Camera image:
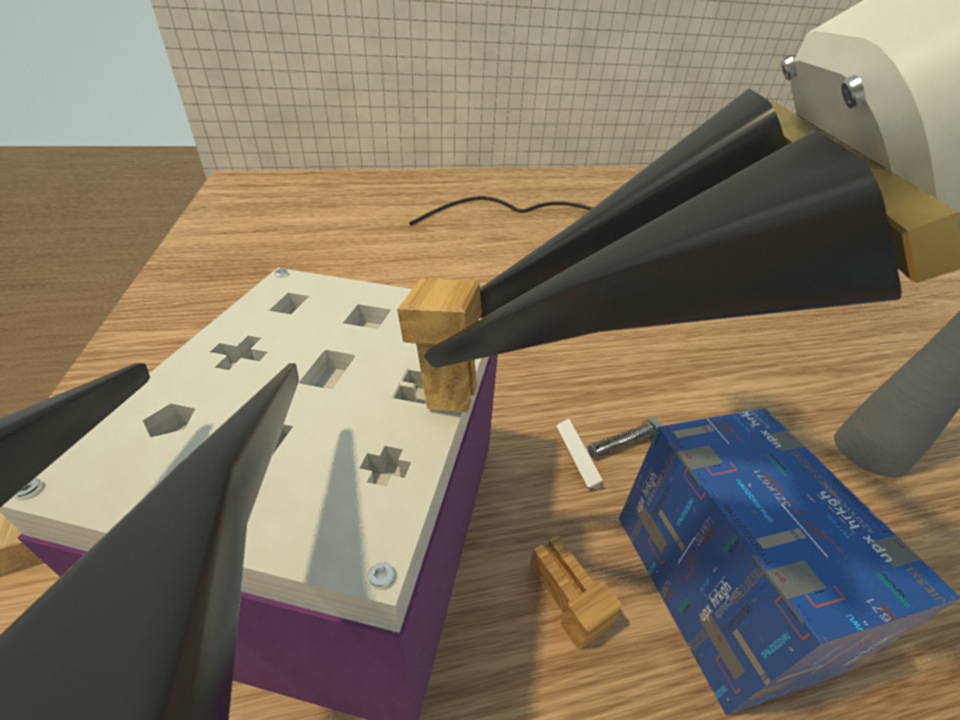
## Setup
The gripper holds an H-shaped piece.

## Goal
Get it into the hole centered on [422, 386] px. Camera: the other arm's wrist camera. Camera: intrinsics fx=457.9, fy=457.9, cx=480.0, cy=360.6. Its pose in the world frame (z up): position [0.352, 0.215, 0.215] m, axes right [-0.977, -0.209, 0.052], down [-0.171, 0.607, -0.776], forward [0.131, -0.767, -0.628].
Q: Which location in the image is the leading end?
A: (452,399)
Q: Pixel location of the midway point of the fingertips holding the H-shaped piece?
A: (438,339)
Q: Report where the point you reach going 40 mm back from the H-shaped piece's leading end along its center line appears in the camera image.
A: (439,293)
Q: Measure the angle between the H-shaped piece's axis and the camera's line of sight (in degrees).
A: 52 degrees
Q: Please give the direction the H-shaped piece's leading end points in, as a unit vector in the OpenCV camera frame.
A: [0.06, 0.83, 0.56]
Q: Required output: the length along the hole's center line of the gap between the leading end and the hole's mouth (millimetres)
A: 1.4 mm
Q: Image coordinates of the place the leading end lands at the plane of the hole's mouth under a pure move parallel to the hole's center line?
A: (452,401)
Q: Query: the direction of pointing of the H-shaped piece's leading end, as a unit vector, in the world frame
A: [-0.13, 0.06, -0.99]
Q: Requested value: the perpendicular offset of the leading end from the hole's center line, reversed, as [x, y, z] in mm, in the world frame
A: [12.4, -5.0, 0.0]
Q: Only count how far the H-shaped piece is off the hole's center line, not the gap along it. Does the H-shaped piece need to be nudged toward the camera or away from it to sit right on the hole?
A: Away from it
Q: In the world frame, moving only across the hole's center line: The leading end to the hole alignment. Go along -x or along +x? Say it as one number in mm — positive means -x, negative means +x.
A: -12.4
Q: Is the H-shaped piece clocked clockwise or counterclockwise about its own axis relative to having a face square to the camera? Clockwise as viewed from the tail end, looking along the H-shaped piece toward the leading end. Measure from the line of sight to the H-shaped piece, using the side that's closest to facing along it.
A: Clockwise
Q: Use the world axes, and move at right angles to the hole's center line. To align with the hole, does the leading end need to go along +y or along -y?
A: -y
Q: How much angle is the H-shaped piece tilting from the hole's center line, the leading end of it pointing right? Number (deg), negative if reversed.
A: +6
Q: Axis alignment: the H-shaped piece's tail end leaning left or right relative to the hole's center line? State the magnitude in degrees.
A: Left, 6 degrees
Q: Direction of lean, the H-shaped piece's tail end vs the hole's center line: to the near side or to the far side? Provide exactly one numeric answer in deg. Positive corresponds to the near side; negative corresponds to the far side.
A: -5
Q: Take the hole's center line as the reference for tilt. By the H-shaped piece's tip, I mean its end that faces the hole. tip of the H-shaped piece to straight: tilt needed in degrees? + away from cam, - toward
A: +5°
